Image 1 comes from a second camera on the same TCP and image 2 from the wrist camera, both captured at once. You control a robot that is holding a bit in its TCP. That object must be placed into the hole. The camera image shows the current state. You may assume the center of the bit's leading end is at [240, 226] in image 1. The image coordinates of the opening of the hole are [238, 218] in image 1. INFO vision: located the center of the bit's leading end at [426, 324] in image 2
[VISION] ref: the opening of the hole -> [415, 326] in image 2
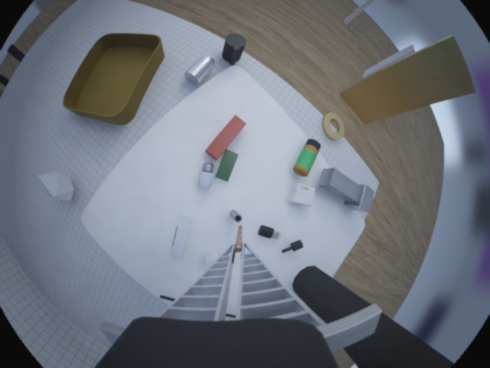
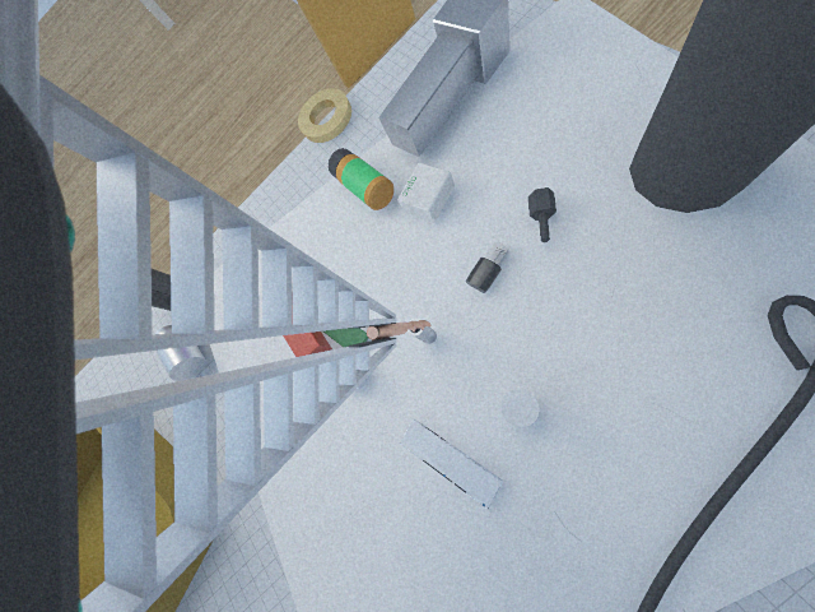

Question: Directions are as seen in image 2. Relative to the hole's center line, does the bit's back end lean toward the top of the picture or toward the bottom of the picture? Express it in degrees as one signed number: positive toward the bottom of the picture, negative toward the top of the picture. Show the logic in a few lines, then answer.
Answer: Leading end at [426, 324]
50 mm back along its center line: [397, 328]
If it were straight, that would be at [400, 303]
The difference has a component of 24.0 px toward the bottom of the picture
At about 1.94 px/mm, that's 24.0 / 1.94 = 12.4 mm
Its back end leans asin(12.4 / 50) = 14° that way, so its leading end points toward the top of the picture
Final answer: 14

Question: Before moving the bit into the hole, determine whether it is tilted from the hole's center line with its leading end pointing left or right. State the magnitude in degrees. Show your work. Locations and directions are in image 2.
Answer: Leading end at [426, 324]
50 mm back along its center line: [397, 328]
If it were straight, that would be at [400, 303]
The difference has a component of 4.5 px left
At about 1.88 px/mm, that's 4.5 / 1.88 = 2.4 mm
Its back end leans asin(2.4 / 50) = 3° that way, so its leading end points right
Final answer: 3 degrees right

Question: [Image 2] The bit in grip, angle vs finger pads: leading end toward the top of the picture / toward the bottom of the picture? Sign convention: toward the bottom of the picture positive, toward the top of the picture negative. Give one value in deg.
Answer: 0
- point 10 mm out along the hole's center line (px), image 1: [239, 219]
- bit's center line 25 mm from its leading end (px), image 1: [240, 232]
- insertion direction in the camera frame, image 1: [-0.25, 0.01, 0.97]
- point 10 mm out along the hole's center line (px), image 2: [410, 323]
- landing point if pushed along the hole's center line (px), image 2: [429, 326]
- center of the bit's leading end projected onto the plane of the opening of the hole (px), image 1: [239, 225]

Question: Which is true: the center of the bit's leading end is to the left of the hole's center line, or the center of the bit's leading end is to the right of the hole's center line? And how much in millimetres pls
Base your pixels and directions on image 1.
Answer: 2.1 mm right

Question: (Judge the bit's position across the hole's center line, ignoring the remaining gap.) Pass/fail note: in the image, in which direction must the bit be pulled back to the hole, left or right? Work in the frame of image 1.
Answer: Left

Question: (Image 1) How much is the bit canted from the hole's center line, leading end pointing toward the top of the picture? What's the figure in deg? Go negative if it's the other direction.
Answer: 1

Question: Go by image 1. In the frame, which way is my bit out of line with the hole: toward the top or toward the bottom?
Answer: bottom
